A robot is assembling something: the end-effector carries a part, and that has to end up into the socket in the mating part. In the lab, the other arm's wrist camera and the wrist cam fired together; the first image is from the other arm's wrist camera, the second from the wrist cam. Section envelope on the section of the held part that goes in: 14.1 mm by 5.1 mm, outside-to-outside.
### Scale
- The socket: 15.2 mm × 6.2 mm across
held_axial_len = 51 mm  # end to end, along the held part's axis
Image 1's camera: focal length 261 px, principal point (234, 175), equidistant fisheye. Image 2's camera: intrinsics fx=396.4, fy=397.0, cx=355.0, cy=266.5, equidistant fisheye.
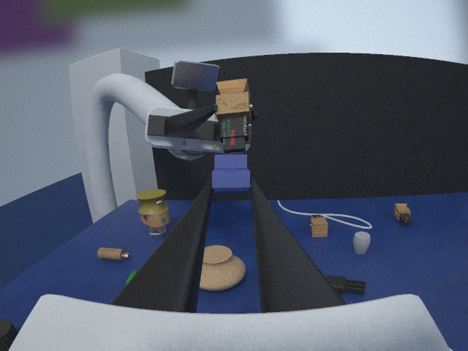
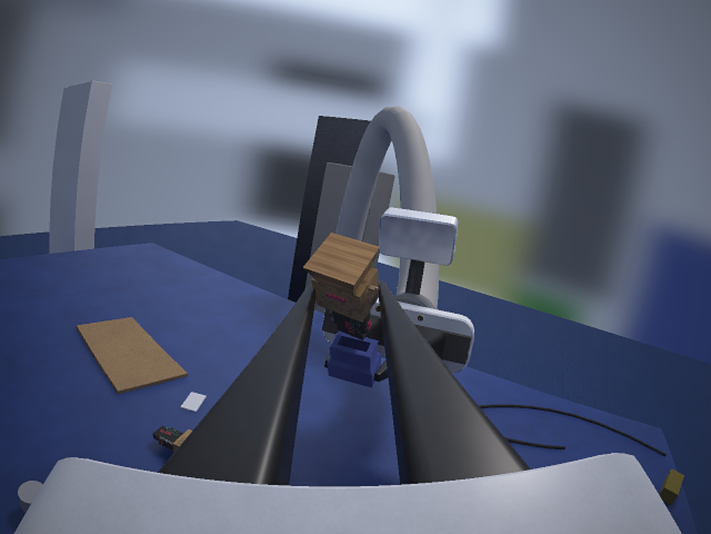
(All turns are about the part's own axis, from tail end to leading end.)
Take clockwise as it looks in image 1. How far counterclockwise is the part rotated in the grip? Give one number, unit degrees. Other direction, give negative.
29

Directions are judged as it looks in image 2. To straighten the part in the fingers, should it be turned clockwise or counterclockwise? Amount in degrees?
29° counterclockwise

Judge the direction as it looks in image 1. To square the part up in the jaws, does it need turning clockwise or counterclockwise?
Clockwise
